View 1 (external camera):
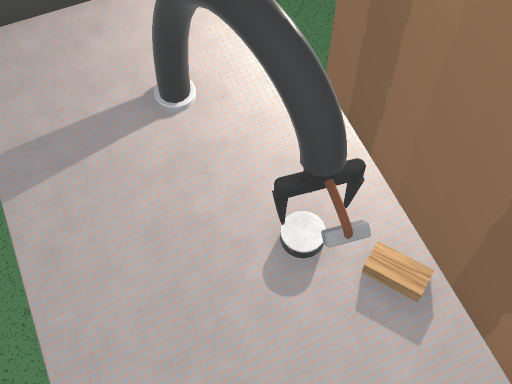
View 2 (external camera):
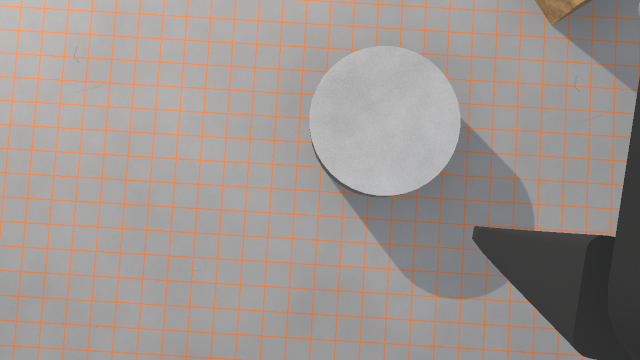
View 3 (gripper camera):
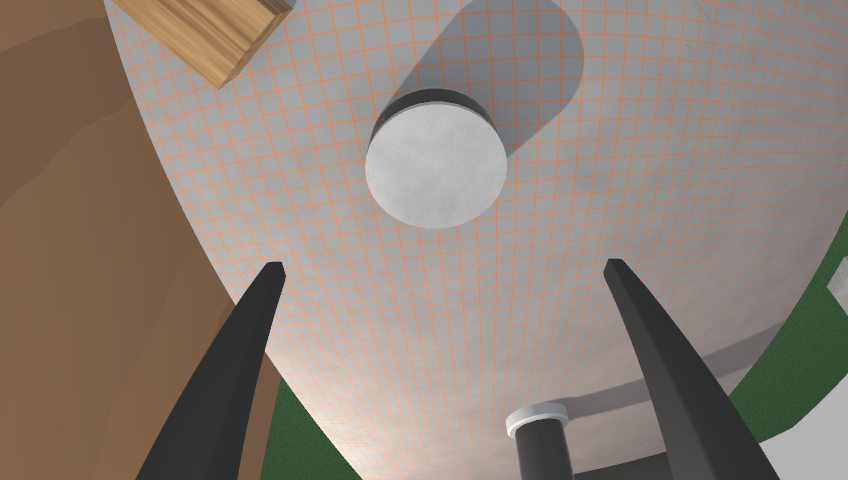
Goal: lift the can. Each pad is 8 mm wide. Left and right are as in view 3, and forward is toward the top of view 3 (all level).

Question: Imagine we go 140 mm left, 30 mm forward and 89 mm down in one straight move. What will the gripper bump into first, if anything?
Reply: Nothing
